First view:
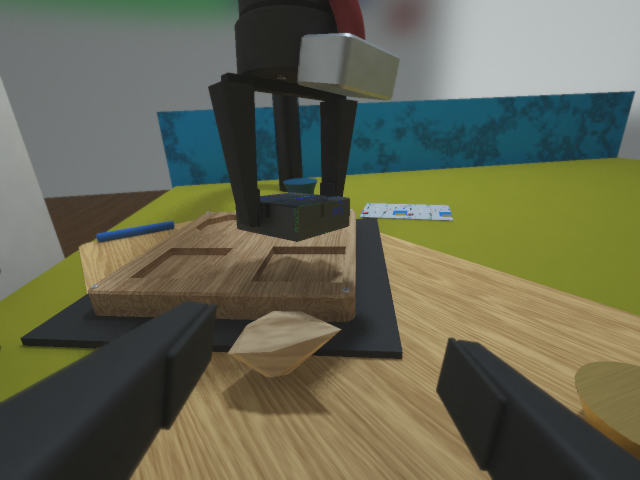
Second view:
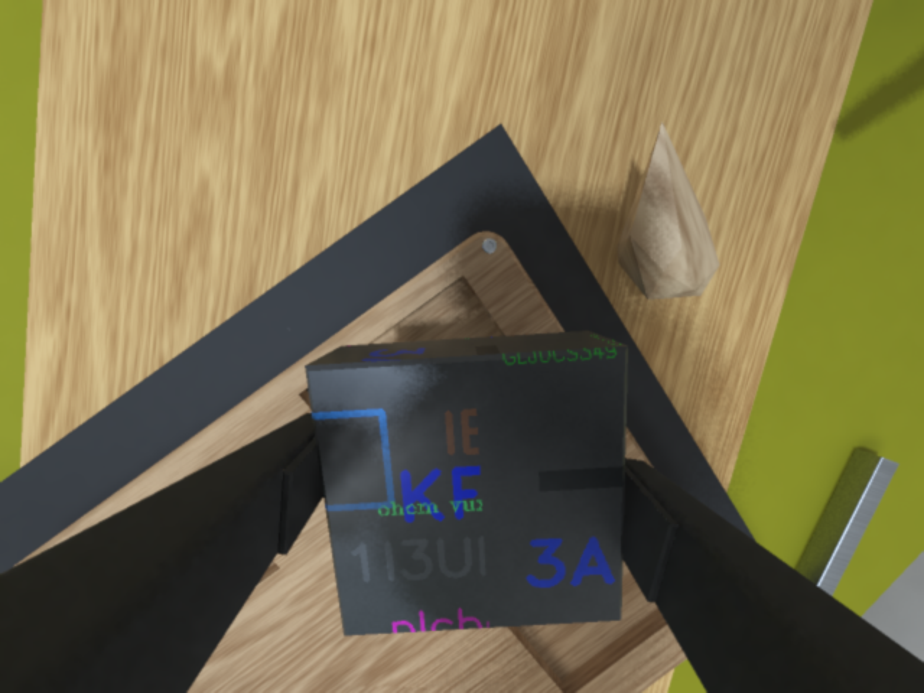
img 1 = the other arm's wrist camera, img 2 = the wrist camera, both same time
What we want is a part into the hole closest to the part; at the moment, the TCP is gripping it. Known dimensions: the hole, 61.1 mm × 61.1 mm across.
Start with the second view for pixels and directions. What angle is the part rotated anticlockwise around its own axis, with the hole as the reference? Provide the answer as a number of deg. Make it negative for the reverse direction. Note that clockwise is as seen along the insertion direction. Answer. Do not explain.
-32
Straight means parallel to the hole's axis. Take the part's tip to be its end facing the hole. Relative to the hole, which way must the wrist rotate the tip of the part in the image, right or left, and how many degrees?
Left, 7 degrees
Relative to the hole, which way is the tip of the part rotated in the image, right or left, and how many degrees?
Right, 7 degrees
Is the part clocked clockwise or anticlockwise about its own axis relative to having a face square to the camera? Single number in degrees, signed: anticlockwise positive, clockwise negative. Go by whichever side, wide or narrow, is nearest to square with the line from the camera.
0
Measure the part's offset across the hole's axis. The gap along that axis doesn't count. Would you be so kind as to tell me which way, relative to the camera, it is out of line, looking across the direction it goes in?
Away from the camera
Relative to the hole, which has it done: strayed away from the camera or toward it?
away
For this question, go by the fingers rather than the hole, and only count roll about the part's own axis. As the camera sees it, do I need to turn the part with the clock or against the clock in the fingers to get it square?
with
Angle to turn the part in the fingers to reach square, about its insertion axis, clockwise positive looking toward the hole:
+12°
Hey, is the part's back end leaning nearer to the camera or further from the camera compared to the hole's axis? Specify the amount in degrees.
1° further
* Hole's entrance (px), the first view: (303, 262)
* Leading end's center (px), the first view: (294, 228)
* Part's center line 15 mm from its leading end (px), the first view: (293, 206)
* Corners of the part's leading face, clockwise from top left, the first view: (238, 229), (292, 218), (347, 226), (297, 242)
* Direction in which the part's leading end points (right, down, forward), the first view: [0.00, 0.97, 0.25]
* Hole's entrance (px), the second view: (440, 412)
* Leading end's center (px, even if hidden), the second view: (471, 451)
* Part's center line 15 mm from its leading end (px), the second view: (473, 486)
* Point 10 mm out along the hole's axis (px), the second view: (442, 423)
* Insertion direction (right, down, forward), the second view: [-0.12, -0.14, 0.98]
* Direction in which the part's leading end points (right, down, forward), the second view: [0.00, -0.18, 0.98]
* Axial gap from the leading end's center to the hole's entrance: 28.1 mm
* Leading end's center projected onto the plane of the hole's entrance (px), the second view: (458, 413)
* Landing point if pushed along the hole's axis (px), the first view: (297, 264)
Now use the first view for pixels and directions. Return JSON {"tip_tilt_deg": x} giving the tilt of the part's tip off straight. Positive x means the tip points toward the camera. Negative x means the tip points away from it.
{"tip_tilt_deg": 6}
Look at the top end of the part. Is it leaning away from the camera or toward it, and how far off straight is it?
Away from the camera, 6 degrees
